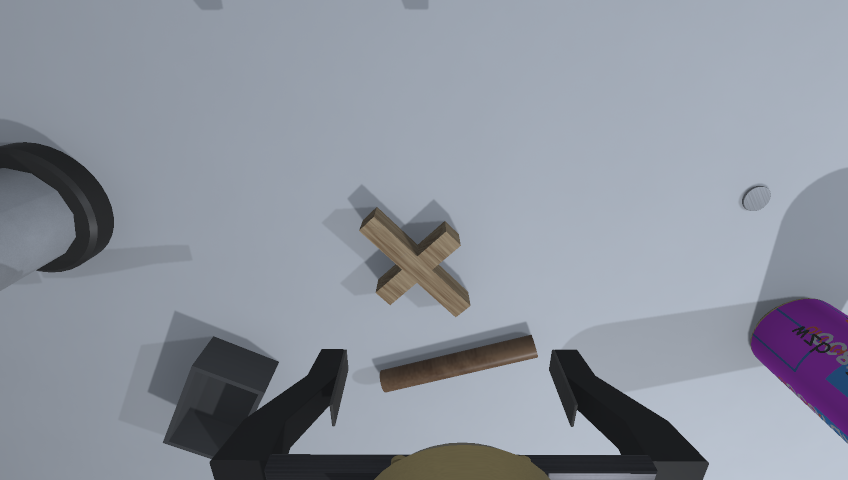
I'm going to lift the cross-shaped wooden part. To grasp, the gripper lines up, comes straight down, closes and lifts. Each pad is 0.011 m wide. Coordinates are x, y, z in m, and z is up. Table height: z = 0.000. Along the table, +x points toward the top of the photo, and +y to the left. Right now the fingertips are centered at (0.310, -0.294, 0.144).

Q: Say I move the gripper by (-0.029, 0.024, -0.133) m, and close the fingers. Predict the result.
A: It's held firmly, and lifts cleanly.
